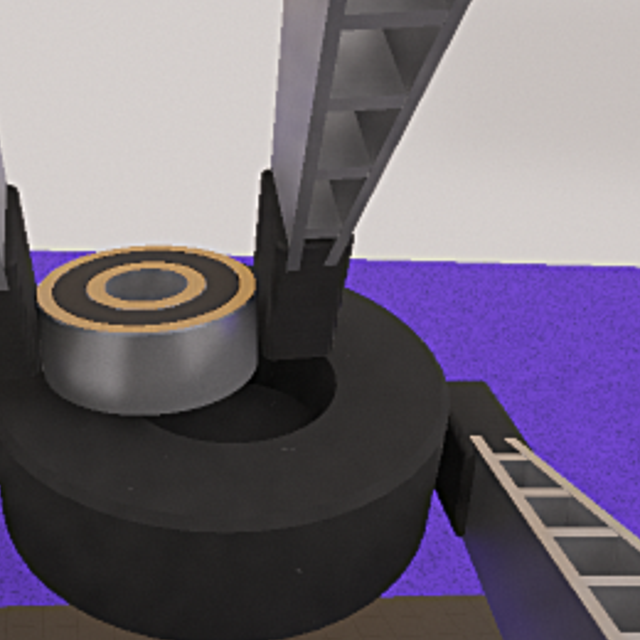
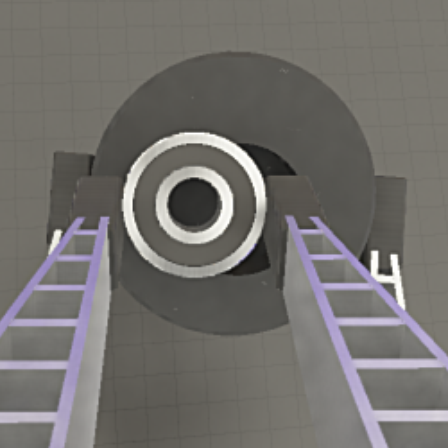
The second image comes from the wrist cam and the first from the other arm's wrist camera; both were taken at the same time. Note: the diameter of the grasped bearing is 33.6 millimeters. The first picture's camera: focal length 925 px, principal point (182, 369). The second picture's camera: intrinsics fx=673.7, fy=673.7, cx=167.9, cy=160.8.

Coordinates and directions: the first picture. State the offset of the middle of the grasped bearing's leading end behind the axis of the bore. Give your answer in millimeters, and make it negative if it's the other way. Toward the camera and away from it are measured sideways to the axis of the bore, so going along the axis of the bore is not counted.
+1.5
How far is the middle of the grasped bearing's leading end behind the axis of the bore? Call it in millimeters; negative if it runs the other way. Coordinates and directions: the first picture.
+1.5
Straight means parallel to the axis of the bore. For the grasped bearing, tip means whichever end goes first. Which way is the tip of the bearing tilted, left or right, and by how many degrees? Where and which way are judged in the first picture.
Right, 2 degrees
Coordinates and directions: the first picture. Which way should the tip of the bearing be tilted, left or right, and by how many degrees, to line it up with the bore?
Left, 2 degrees
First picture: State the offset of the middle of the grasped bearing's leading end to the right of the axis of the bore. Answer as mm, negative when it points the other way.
-12.2
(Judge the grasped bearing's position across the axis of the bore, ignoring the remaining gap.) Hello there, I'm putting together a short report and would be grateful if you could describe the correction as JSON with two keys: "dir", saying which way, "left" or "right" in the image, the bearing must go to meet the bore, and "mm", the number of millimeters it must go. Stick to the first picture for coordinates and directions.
{"dir": "right", "mm": 12.2}
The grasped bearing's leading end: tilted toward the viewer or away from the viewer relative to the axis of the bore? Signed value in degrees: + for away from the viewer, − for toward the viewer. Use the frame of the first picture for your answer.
-6
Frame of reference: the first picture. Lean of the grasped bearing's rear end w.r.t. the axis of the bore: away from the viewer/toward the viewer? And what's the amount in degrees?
Away, 6°
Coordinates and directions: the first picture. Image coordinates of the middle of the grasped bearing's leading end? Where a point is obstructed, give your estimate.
(150, 359)
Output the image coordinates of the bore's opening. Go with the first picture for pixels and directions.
(228, 375)
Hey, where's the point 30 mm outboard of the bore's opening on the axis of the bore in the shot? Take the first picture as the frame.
(234, 198)
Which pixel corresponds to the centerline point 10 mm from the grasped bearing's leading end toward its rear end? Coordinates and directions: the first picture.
(147, 301)
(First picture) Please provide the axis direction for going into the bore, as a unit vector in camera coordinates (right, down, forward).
[0.00, 0.83, 0.56]
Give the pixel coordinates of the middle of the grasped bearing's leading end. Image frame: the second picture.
(192, 201)
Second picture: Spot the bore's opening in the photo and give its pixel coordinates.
(239, 210)
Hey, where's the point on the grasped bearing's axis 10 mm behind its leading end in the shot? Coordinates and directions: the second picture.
(194, 204)
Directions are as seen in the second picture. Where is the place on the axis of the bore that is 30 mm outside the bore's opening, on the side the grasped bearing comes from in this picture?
(258, 235)
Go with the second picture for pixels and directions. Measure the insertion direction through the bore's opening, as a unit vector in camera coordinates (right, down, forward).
[-0.03, -0.10, 0.99]
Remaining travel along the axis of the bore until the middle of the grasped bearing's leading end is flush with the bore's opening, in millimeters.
1.9 mm
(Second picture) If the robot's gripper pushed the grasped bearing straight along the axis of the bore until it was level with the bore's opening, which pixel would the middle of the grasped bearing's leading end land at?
(192, 200)
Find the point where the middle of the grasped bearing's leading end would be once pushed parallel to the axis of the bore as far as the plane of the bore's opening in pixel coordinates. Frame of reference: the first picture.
(151, 369)
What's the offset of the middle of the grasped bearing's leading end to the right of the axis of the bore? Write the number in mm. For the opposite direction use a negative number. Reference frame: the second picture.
-12.0
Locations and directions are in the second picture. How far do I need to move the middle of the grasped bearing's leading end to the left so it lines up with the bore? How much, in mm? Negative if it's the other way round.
-12.0
